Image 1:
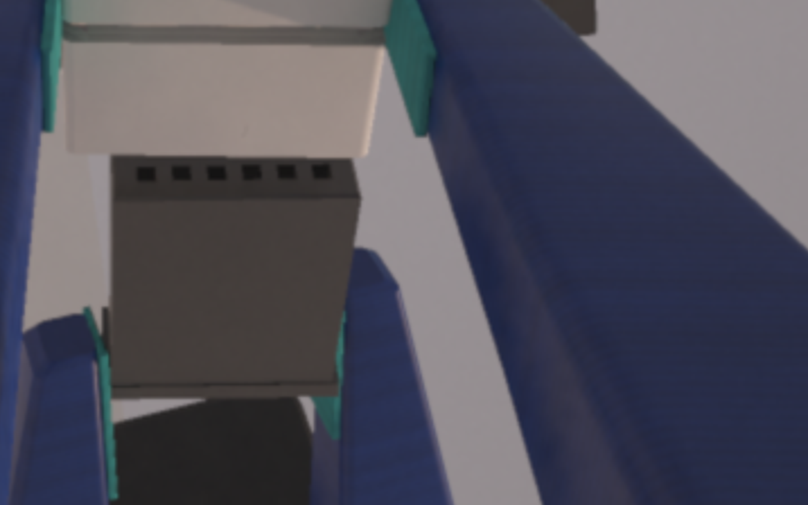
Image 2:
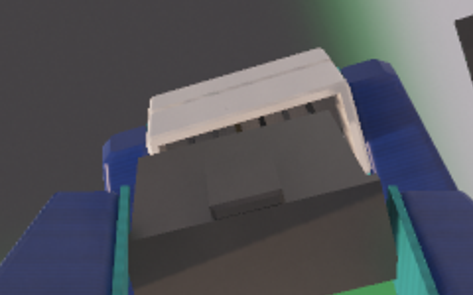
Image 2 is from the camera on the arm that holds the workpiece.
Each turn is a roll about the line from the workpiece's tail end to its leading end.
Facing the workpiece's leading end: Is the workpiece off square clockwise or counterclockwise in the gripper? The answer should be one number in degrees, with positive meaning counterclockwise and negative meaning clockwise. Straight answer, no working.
-14
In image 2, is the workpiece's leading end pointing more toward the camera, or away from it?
Away
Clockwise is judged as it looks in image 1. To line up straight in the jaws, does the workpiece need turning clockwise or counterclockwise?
Counterclockwise
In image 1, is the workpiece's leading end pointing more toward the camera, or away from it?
Toward
